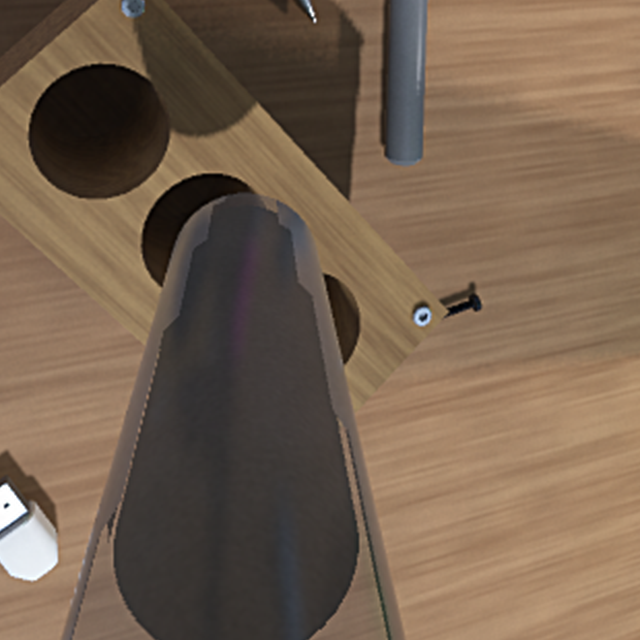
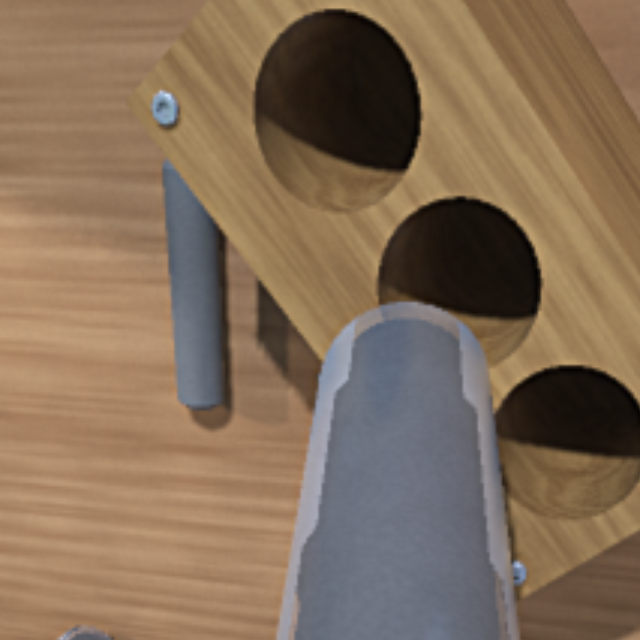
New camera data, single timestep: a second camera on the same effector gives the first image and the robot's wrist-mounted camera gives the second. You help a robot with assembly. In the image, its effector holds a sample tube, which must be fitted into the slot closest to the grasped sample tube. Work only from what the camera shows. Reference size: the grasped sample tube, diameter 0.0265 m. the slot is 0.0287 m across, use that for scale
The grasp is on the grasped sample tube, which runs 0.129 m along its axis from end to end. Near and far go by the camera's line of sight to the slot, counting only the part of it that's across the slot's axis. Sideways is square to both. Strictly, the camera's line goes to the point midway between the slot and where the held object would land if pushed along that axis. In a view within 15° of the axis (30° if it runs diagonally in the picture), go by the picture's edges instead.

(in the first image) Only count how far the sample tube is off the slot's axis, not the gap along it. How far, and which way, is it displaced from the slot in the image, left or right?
3.7 mm right
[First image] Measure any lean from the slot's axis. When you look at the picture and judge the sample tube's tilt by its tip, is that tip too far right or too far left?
The tip is too far right.
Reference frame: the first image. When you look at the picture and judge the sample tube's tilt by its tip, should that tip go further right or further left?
The tip should go further left.
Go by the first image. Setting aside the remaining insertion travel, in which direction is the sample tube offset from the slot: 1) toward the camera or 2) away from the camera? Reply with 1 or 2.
1
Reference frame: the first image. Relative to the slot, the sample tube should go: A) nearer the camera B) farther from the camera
B
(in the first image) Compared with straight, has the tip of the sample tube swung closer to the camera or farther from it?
farther
